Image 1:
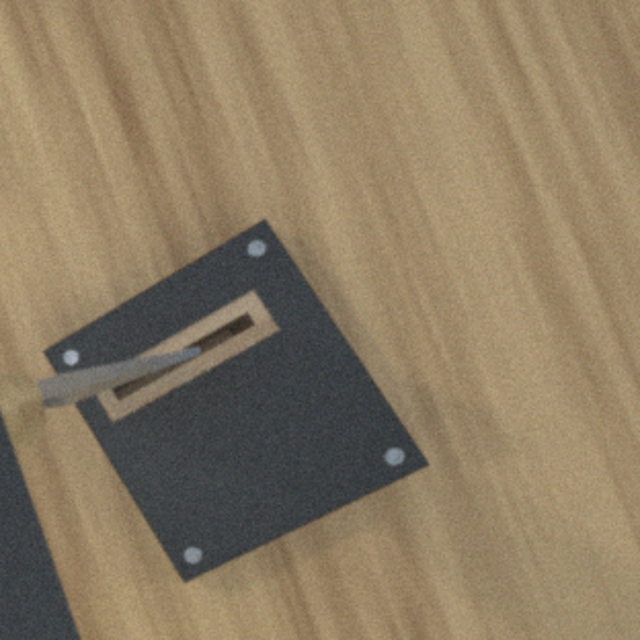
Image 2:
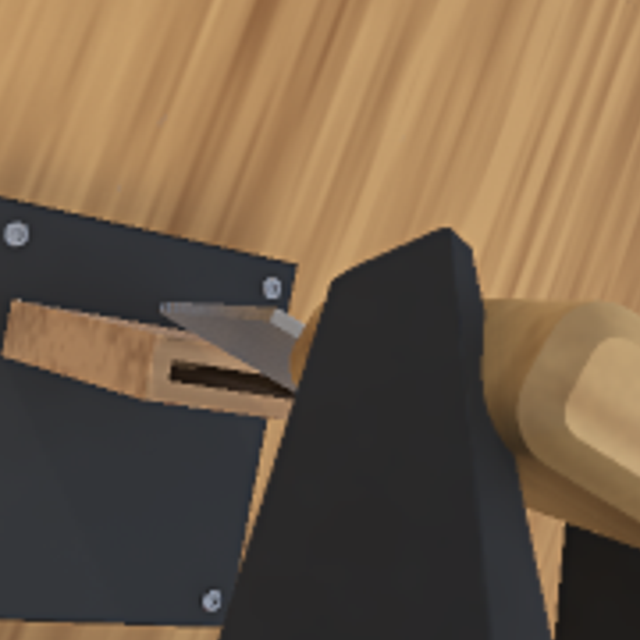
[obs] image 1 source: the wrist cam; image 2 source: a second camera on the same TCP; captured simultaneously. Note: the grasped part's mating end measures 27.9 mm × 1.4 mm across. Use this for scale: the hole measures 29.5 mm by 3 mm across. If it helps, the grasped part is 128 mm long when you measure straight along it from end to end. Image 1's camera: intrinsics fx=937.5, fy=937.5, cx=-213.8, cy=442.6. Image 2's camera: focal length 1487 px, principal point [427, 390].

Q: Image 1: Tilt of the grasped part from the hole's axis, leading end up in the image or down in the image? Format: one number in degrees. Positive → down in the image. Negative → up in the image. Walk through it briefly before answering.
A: Leading end at [138, 360]
50 mm back along its center line: [36, 395]
If it were straight, that would be at [139, 343]
The difference has a component of 49.3 px down in the image
At about 6.43 px/mm, that's 49.3 / 6.43 = 7.7 mm
Its rear end leans asin(7.7 / 50) = 9° that way, so its leading end points up in the image
Answer: -9
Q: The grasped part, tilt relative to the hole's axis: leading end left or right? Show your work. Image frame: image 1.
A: Leading end at [138, 360]
50 mm back along its center line: [36, 395]
If it were straight, that would be at [139, 343]
The difference has a component of 102.9 px left
At about 6.73 px/mm, that's 102.9 / 6.73 = 15.3 mm
Its rear end leans asin(15.3 / 50) = 18° that way, so its leading end points right
Answer: Right
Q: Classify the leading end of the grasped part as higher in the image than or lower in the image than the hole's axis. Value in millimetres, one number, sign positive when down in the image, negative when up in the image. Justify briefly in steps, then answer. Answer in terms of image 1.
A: Leading end at [138, 360], hole at [181, 357]
Gap along the axis ≈ 4.7 mm
Pushed straight in, it lands at [138, 361]
Its miss has a component of 2.9 px down in the image
Scale that way ≈ 4.9 px/mm
Offset = 2.9 / 4.9 = 0.6 mm
Answer: 0.6
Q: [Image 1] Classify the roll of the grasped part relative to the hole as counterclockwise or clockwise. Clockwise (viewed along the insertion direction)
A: Clockwise
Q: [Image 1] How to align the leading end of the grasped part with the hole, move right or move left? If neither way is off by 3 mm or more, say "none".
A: Right
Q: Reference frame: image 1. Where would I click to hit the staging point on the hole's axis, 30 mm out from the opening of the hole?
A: [189, 348]
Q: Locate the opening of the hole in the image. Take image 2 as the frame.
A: [259, 384]
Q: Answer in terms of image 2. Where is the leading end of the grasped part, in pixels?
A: [238, 356]
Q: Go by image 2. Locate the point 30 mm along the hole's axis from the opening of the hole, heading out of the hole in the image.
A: [383, 417]
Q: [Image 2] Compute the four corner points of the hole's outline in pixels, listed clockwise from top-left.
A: [172, 359], [342, 387], [338, 407], [168, 381]
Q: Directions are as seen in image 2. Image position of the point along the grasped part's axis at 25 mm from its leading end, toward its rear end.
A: [281, 365]
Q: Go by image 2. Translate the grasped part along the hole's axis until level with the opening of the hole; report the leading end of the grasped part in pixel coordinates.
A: [221, 352]
